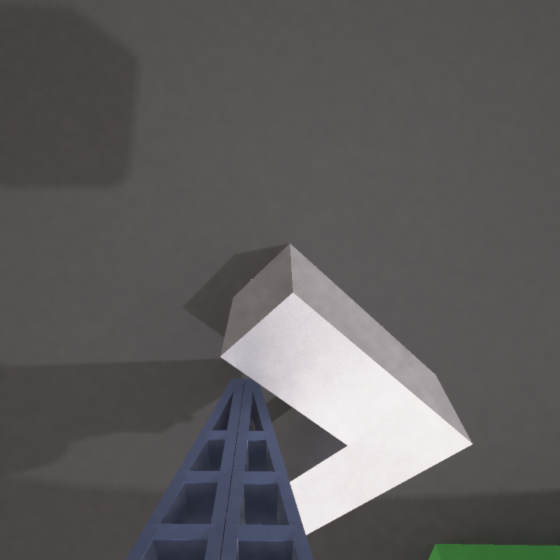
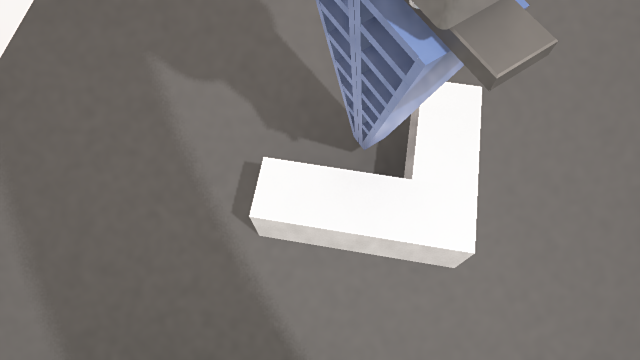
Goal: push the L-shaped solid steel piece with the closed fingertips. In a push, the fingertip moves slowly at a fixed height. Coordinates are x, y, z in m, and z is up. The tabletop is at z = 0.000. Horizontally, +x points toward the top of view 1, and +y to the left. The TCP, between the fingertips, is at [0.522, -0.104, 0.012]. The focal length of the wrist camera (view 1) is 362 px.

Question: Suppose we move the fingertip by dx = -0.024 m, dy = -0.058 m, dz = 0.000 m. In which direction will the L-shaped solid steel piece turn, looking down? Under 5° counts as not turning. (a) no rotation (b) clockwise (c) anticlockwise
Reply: c

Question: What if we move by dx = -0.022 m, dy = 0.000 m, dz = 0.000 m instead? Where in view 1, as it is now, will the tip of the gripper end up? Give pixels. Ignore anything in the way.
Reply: [248, 434]

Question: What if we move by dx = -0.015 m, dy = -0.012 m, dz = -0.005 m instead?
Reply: [281, 412]

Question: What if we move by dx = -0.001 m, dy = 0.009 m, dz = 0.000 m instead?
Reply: [219, 393]

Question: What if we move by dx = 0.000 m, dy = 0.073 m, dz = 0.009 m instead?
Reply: [14, 413]

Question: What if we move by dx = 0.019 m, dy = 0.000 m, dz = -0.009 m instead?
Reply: [245, 329]
